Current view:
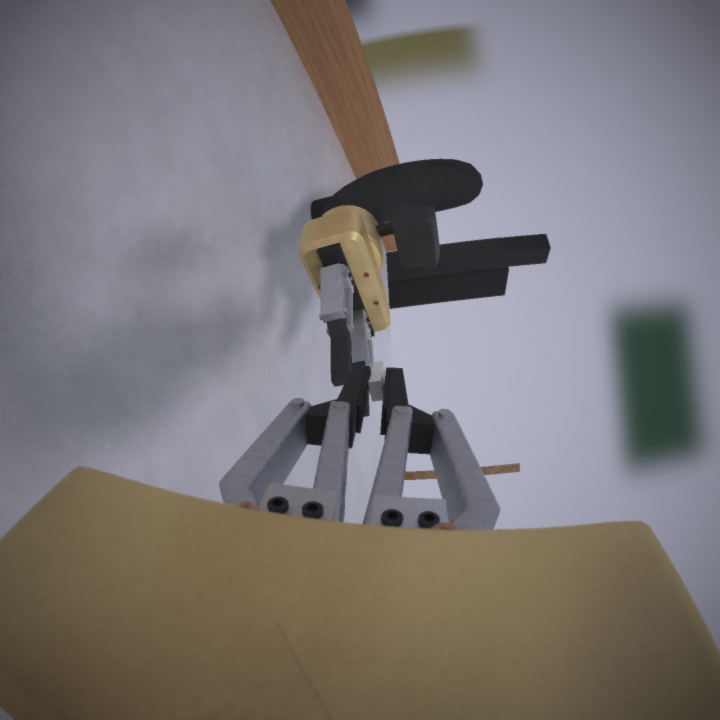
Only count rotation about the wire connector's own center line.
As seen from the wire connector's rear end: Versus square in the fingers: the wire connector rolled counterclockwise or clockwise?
Counterclockwise

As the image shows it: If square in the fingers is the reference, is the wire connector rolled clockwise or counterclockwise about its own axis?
Counterclockwise

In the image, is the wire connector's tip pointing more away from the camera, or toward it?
Away

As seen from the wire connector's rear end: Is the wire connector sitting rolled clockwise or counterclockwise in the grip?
Counterclockwise
